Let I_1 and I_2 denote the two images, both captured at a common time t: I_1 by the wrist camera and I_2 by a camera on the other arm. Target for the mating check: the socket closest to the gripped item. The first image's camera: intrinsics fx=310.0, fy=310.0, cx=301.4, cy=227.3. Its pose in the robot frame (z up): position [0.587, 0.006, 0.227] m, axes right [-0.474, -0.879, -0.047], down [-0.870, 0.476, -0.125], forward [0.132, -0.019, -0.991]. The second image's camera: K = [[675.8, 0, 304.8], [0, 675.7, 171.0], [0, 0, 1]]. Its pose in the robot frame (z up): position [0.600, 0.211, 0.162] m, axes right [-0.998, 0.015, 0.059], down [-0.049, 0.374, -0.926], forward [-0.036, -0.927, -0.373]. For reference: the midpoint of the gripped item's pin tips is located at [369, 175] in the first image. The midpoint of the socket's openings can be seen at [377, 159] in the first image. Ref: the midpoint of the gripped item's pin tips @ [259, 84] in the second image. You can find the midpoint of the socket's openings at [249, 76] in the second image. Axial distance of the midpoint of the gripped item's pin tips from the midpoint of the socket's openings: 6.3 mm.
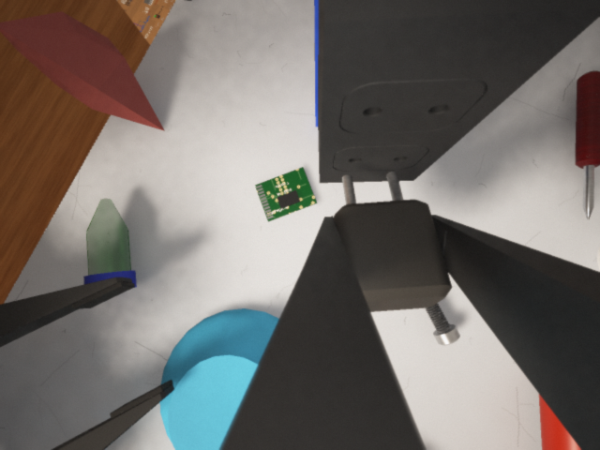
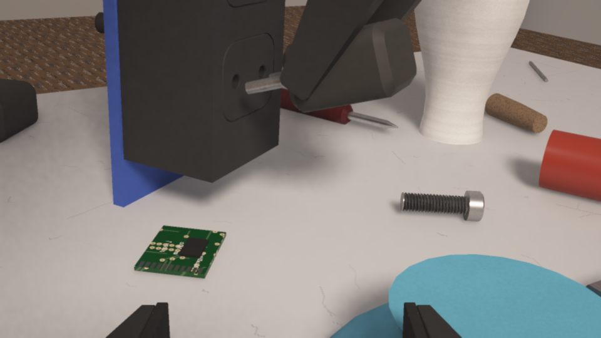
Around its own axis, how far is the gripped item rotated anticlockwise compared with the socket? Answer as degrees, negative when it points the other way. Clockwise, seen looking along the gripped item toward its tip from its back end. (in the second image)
-2
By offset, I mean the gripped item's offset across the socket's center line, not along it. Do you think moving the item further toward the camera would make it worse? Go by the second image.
Yes
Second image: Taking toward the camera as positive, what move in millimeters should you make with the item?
-3.2 mm
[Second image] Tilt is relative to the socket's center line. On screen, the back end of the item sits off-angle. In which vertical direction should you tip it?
Down
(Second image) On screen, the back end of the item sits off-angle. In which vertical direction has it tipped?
Up
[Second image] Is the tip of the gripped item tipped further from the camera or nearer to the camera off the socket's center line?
further
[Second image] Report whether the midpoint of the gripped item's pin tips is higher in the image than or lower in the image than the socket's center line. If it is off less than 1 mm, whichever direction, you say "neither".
lower
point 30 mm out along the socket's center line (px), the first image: [380, 230]
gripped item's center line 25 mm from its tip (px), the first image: [379, 227]
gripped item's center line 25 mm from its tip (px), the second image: [320, 71]
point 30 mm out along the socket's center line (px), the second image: [321, 90]
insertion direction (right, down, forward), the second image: [-0.89, -0.22, 0.40]
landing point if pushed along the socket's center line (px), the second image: [244, 81]
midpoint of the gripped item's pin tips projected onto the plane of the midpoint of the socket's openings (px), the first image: [368, 160]
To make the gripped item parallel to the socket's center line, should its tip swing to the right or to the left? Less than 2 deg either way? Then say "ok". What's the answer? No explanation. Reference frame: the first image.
right
